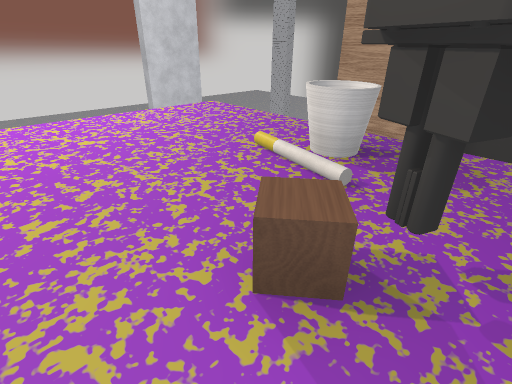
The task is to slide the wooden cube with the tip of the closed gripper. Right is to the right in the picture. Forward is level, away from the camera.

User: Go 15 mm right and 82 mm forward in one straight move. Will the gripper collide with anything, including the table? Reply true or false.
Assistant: false
